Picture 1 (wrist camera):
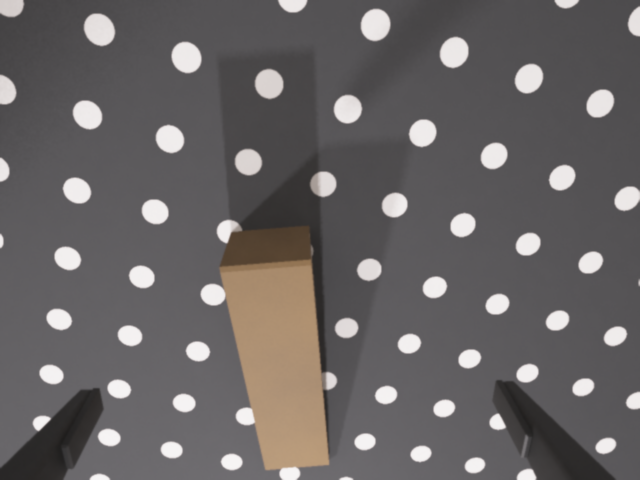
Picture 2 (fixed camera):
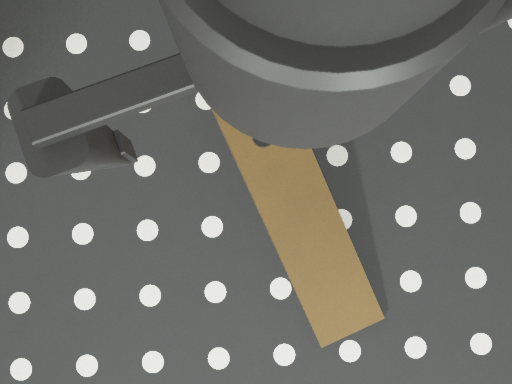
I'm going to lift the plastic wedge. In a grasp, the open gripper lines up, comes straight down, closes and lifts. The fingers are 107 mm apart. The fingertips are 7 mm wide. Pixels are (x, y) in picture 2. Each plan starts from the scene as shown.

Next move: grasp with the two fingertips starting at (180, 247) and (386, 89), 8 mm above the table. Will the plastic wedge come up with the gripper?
Yes

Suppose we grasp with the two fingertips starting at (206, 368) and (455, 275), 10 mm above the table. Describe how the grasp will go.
The fingers miss it, and close on air.

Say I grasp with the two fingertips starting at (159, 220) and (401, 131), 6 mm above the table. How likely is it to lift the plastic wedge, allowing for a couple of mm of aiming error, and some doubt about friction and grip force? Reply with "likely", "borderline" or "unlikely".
likely

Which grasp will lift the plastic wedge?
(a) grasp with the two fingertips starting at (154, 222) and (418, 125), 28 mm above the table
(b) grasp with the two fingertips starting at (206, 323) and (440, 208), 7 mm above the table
(b)

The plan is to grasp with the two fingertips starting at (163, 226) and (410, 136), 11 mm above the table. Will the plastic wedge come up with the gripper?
Yes.

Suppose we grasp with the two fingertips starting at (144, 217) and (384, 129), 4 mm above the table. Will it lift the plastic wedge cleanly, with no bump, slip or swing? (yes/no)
yes

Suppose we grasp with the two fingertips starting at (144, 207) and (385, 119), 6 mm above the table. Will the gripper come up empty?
No
